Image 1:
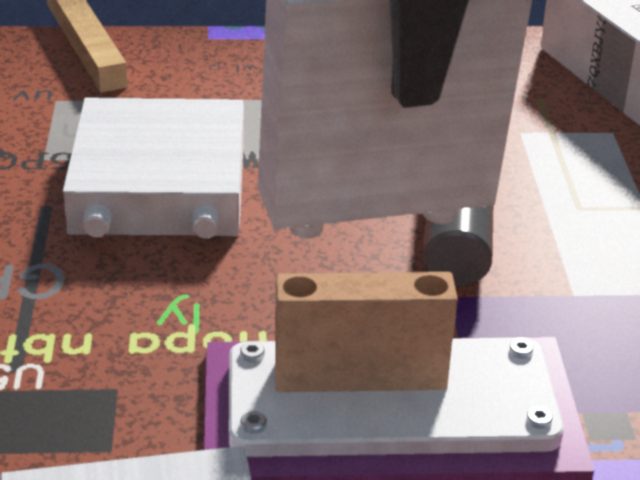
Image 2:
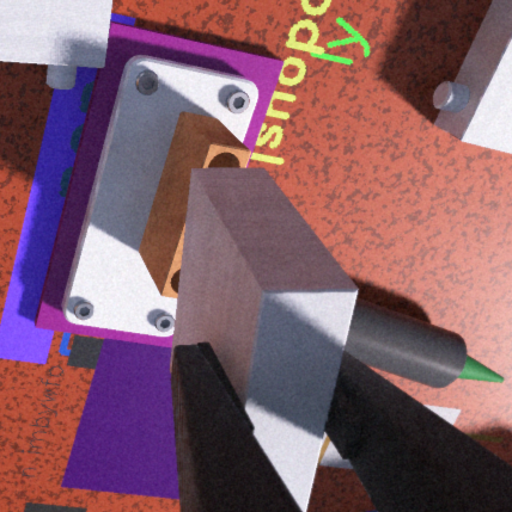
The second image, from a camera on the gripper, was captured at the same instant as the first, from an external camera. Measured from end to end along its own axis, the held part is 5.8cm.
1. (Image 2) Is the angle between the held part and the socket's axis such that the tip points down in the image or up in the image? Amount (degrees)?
Up, 2°

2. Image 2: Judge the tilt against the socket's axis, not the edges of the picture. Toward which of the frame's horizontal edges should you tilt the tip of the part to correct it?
Toward the bottom edge

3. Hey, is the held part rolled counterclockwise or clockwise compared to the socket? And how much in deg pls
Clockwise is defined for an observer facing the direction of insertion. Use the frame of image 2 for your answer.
Counterclockwise, 12°

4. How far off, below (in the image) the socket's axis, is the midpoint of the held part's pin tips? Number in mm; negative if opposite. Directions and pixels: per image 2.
-1.0

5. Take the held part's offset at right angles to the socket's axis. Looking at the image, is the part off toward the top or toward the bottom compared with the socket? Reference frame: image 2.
It's off toward the top of the image.

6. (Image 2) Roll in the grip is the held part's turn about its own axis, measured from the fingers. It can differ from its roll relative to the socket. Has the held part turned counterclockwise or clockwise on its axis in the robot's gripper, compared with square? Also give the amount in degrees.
0°

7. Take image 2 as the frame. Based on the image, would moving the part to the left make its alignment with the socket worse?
Yes

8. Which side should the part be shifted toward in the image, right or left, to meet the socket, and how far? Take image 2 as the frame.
Right, 5.5 mm
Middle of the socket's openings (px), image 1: [365, 286]
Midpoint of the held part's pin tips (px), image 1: [373, 222]
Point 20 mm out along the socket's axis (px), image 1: [369, 212]
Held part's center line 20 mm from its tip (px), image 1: [382, 144]
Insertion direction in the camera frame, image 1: [-0.03, 0.81, 0.58]
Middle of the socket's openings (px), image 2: [204, 226]
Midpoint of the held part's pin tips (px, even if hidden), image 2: [206, 260]
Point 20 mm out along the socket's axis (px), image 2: [228, 261]
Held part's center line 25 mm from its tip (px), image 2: [234, 317]
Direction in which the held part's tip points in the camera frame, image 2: [-0.06, -0.53, 0.85]
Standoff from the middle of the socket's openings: 21.3 mm
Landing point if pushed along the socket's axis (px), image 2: [182, 223]
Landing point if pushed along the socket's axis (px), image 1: [368, 301]

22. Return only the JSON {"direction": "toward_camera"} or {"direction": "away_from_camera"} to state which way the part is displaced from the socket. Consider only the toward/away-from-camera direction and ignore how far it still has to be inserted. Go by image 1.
{"direction": "toward_camera"}

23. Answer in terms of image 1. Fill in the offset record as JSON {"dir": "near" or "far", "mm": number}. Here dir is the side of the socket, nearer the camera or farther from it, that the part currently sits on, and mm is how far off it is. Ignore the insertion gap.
{"dir": "near", "mm": 5.6}
